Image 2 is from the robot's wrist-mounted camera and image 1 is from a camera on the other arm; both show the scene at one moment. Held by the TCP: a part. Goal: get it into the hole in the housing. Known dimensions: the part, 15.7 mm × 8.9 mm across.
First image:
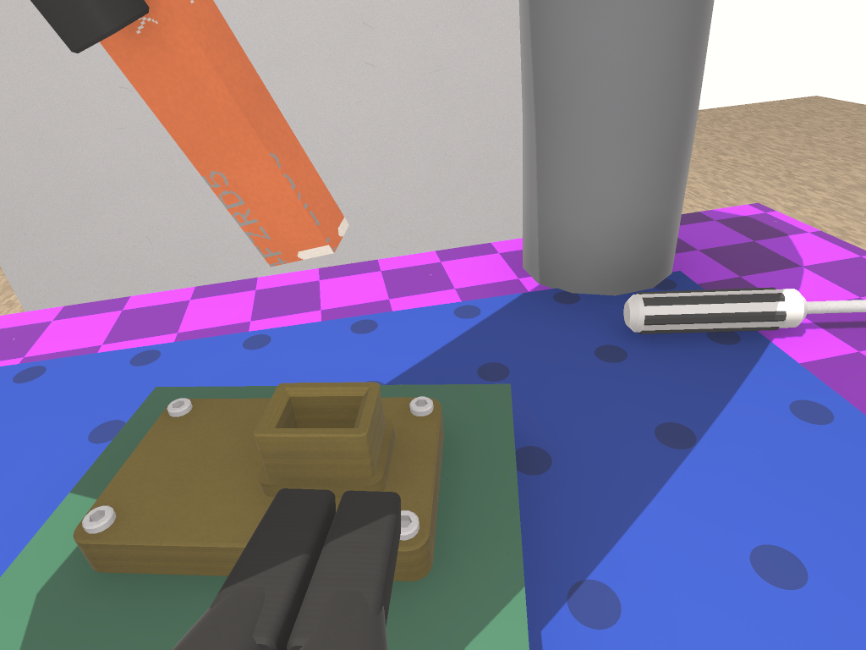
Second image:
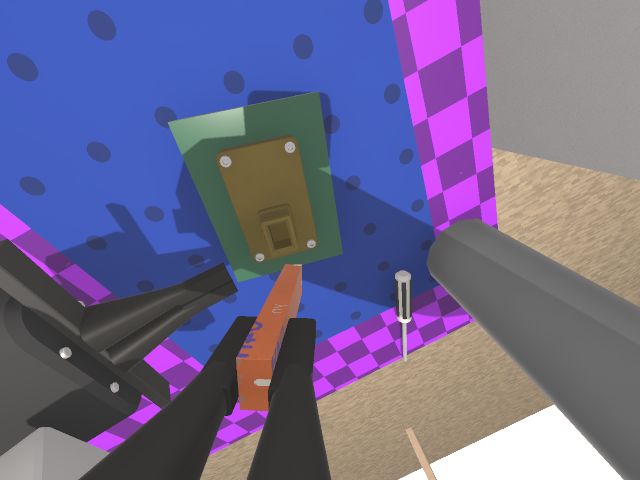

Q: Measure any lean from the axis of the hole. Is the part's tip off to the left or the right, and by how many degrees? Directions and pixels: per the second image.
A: The right, 12.4°

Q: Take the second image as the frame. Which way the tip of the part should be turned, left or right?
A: It should be turned to the left.

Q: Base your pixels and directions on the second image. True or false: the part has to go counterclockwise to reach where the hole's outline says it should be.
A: True.

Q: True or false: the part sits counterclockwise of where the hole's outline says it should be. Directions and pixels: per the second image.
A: False.

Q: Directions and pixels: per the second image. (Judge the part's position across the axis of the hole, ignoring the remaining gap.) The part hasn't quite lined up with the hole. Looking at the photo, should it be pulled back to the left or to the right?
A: It should be pulled back to the left.

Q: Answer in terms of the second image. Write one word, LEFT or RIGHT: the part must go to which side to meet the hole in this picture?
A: LEFT

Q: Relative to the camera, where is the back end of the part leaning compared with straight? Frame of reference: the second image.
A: Toward the camera

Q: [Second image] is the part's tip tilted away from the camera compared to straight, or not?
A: yes

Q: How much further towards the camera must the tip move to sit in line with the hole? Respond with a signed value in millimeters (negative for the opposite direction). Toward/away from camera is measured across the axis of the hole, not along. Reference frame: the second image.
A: 4.5
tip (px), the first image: (310, 246)
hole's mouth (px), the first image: (319, 406)
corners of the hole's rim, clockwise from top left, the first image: (288, 391), (362, 390), (352, 423), (273, 423)
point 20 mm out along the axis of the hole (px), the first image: (302, 335)
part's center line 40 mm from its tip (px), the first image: (174, 47)
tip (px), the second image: (293, 278)
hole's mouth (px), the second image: (280, 237)
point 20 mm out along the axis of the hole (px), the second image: (283, 253)
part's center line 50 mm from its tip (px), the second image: (273, 334)
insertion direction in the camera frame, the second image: [-0.21, -0.48, 0.85]
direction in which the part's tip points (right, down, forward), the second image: [0.04, -0.23, 0.97]
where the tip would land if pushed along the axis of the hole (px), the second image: (286, 242)
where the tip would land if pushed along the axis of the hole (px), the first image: (341, 399)
